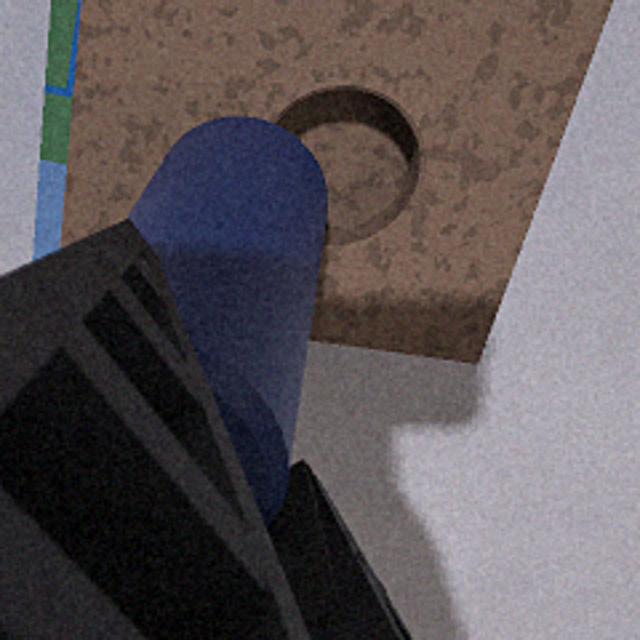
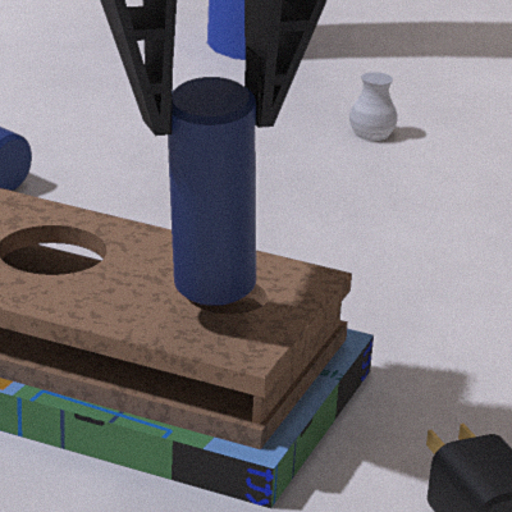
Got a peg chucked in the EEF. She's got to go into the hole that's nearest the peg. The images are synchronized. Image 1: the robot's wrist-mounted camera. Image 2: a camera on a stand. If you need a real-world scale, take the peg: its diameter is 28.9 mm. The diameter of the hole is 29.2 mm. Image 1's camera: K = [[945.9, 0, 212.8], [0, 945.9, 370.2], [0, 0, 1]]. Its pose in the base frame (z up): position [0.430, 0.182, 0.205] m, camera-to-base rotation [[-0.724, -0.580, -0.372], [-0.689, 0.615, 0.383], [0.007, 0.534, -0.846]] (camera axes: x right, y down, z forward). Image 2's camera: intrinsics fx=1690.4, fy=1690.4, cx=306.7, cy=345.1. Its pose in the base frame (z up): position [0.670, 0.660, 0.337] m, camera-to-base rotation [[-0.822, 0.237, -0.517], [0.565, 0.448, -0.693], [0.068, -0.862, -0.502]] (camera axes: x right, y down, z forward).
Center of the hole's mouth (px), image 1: x=339, y=172
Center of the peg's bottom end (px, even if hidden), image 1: x=242, y=198
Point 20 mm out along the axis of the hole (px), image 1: x=353, y=217
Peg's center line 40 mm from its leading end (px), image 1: x=202, y=307
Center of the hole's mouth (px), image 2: x=227, y=293
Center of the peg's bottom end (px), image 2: x=215, y=283
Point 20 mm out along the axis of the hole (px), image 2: x=229, y=244
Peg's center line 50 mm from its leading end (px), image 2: x=212, y=163
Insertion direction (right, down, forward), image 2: [-0.07, 0.86, 0.50]
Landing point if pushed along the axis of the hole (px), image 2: x=213, y=315
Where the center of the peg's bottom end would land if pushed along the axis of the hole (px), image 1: x=239, y=171
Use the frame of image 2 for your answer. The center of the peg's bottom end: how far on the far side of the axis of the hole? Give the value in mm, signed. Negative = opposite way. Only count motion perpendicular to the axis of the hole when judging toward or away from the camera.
-17.2
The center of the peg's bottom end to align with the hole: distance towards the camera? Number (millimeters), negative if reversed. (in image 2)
-17.2
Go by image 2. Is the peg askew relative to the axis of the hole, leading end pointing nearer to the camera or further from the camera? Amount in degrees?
Further, 9°
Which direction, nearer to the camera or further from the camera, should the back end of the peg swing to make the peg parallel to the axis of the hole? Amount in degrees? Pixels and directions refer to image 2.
Further, 9°
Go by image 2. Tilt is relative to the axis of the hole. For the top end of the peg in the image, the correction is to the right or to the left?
right
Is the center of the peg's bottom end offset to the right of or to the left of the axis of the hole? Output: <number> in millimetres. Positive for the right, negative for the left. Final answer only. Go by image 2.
-4.3
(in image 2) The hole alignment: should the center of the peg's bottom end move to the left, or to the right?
Right
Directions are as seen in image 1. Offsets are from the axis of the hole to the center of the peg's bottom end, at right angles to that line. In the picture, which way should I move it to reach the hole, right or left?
right
